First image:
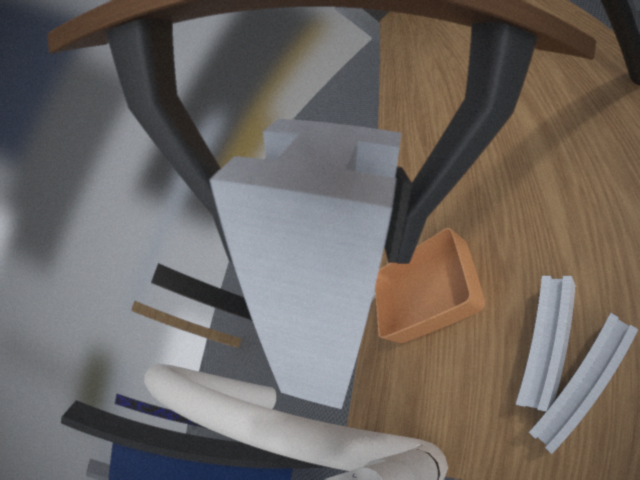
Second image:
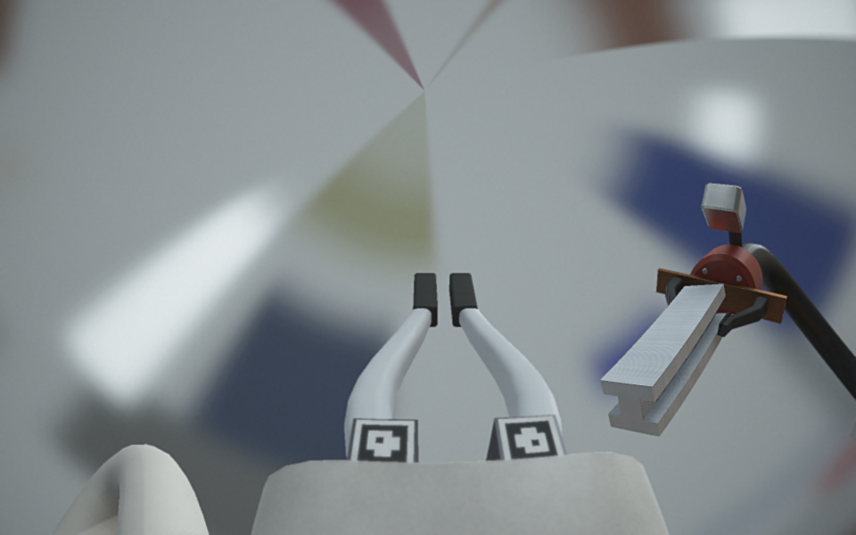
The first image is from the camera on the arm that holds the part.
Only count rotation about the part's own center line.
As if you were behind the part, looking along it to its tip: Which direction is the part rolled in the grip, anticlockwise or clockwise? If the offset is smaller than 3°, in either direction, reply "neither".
clockwise

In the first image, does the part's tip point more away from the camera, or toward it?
away
